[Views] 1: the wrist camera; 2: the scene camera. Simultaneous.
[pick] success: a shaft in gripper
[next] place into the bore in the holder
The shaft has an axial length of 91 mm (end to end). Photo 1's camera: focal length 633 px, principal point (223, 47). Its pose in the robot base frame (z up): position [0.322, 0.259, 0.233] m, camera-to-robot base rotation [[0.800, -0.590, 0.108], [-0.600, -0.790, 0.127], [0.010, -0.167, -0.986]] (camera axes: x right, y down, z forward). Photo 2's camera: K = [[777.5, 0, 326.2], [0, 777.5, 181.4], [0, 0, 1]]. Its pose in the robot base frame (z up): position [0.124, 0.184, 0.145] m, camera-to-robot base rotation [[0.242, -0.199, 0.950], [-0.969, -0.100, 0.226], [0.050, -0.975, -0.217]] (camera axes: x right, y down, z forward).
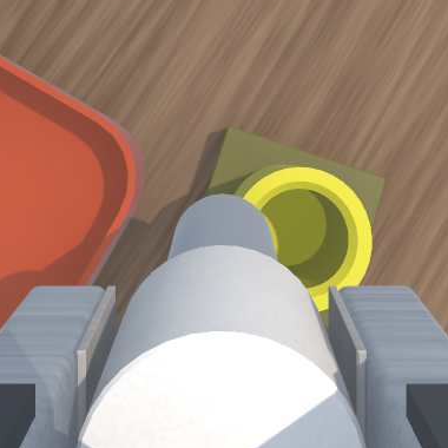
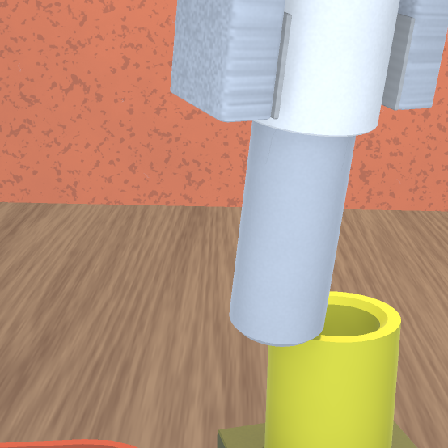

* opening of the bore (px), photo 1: (301, 239)
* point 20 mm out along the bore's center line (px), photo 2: (339, 247)
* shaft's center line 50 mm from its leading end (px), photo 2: (301, 146)

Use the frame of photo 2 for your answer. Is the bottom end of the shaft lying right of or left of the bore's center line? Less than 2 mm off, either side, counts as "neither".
left

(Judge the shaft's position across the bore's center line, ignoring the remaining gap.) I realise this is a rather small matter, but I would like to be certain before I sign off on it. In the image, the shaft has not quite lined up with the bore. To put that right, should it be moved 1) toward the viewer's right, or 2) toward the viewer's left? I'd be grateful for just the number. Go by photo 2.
1
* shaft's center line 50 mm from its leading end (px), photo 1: (222, 325)

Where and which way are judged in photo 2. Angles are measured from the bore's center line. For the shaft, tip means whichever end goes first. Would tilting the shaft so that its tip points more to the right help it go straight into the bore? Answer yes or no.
yes

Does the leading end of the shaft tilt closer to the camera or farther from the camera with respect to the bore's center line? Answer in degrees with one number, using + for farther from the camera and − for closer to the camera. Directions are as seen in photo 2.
+8

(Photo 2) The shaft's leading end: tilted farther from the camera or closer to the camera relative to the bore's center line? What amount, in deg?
farther, 8°
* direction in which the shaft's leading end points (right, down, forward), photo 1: [0.00, 0.00, 1.00]
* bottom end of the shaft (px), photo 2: (276, 324)
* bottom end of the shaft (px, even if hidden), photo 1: (222, 240)
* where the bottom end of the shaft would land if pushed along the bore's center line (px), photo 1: (222, 239)

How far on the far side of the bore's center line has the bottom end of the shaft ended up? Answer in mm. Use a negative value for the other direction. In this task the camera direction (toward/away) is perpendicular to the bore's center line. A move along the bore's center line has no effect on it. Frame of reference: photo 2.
-13.1

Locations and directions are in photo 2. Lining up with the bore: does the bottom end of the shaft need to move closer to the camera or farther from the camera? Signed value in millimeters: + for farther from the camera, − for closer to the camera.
+13.1
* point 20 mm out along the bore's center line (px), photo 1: (312, 250)
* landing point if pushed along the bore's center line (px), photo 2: (275, 331)
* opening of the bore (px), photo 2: (335, 314)

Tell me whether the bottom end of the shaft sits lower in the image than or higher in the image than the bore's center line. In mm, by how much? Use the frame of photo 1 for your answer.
lower, 0.2 mm
